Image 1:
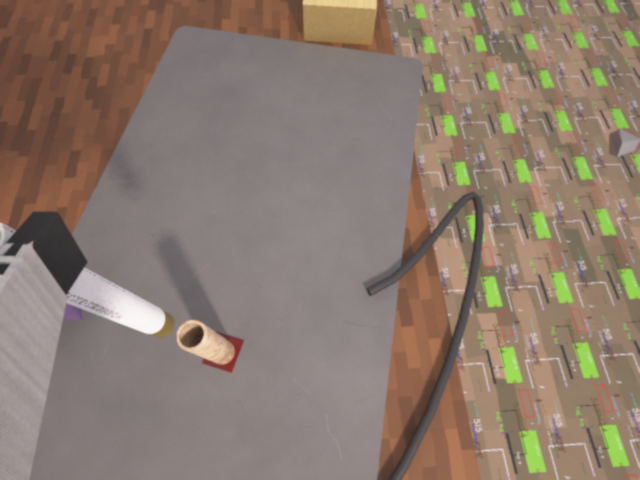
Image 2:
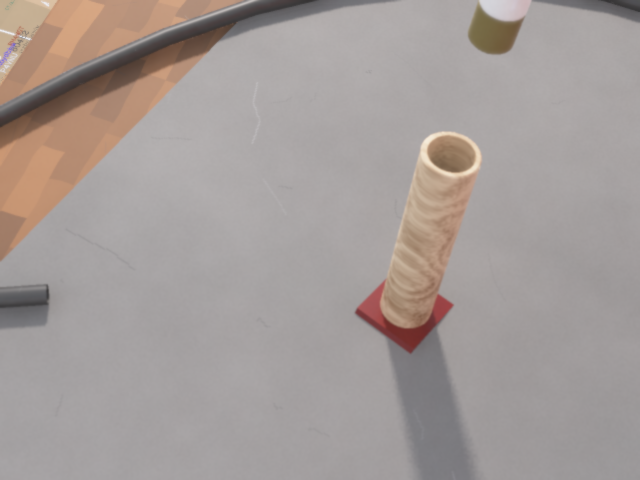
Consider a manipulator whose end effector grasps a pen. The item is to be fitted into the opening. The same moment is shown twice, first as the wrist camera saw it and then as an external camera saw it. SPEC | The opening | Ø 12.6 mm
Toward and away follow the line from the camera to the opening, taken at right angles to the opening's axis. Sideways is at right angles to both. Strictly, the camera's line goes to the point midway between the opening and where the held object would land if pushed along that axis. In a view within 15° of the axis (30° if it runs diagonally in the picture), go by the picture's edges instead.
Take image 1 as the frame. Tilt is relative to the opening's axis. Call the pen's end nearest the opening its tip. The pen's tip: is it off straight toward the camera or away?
Toward, by 3°.
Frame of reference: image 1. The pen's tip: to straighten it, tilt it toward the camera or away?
Away, by 3°.
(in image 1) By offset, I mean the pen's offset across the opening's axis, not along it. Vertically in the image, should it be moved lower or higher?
Higher
